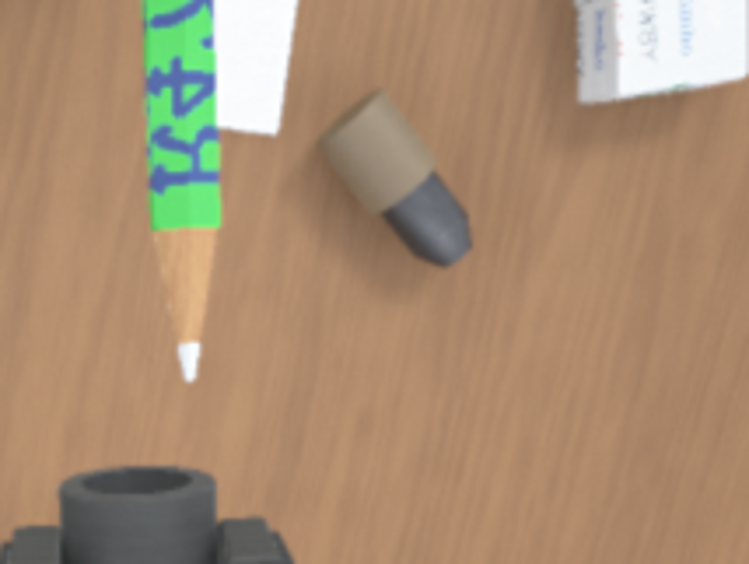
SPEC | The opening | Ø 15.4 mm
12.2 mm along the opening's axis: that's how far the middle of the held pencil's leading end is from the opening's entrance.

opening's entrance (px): [136, 481]
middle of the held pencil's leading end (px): [189, 380]
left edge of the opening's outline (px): [80, 483]
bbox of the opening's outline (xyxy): [80, 469, 193, 494]
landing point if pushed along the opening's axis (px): [191, 464]
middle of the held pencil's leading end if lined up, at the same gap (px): [133, 392]
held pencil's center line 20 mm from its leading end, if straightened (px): [185, 234]

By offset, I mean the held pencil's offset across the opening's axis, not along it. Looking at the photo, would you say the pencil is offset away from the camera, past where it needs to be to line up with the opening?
Yes

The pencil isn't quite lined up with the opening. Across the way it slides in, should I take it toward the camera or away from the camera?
toward
